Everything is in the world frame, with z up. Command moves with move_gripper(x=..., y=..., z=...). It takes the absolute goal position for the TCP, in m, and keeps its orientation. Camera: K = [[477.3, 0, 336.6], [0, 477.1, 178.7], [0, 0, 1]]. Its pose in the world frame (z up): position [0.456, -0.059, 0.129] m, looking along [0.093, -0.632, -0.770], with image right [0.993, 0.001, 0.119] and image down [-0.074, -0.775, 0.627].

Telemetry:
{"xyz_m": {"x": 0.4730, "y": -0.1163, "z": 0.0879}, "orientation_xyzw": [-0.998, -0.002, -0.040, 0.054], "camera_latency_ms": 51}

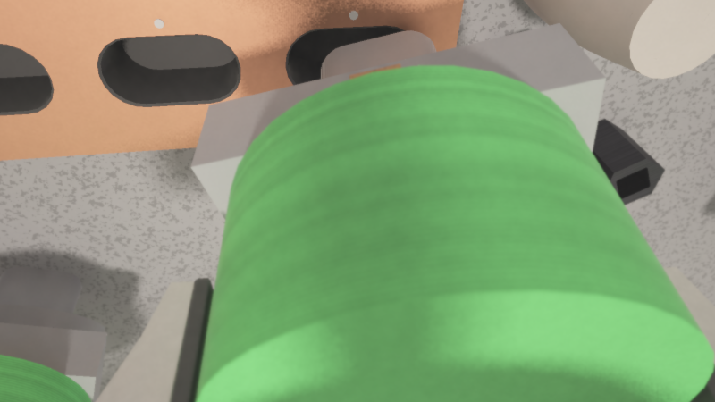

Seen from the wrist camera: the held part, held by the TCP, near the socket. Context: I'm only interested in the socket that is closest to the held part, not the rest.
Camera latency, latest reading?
51 ms

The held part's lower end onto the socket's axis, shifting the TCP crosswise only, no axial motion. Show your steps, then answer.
Now at {"x": 0.4730, "y": -0.1163, "z": 0.0879}
Move by {"x": -0.0057, "y": -0.0008, "z": 0.0000}
x: 0.4730 - 0.0057 = 0.4673
y: -0.1163 - 0.0008 = -0.1171
z: 0.0879 + 0.0000 = 0.0879
Answer: move_gripper(x=0.4673, y=-0.1171, z=0.0879)
